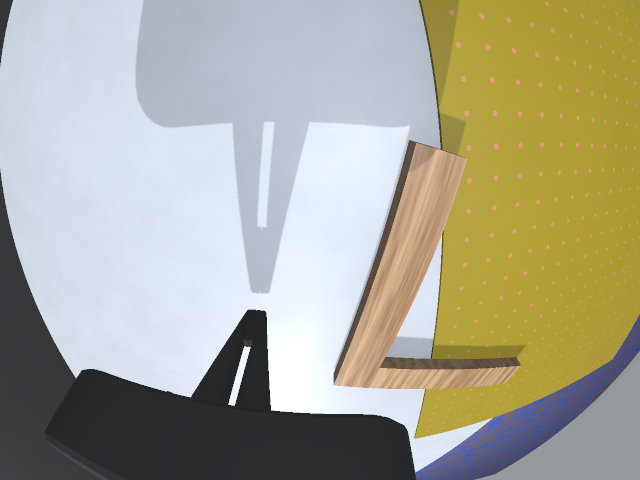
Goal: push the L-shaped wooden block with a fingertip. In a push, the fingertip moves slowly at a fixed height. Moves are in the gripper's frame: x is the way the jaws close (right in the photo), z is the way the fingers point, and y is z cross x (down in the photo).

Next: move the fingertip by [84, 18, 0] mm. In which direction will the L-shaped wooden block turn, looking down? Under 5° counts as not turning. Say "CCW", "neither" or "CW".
neither

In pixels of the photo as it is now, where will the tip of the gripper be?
[394, 338]

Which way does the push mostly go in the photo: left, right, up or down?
right

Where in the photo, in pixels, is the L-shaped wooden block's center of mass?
[424, 340]
